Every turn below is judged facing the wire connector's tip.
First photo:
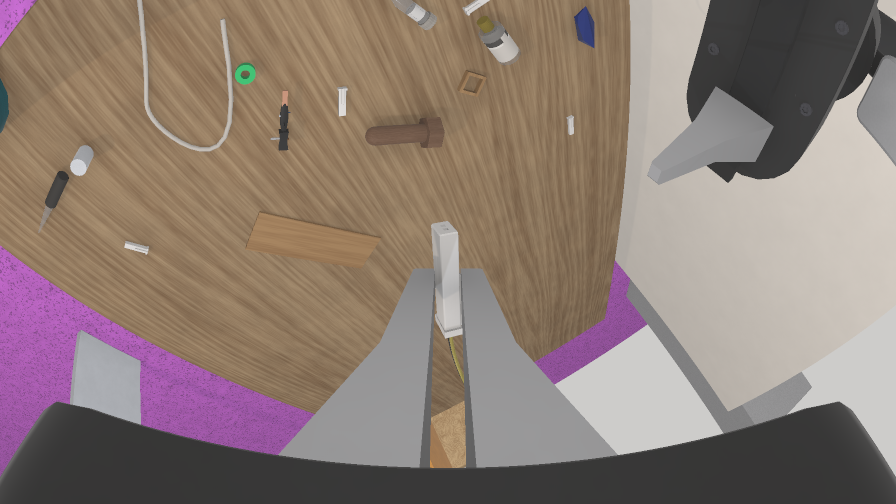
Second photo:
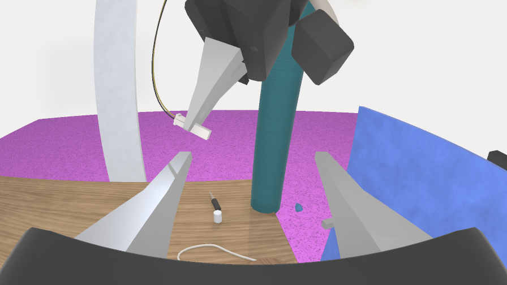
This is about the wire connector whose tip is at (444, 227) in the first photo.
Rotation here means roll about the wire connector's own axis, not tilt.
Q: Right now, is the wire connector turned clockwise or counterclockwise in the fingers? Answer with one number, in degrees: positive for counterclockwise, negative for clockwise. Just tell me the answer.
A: 19
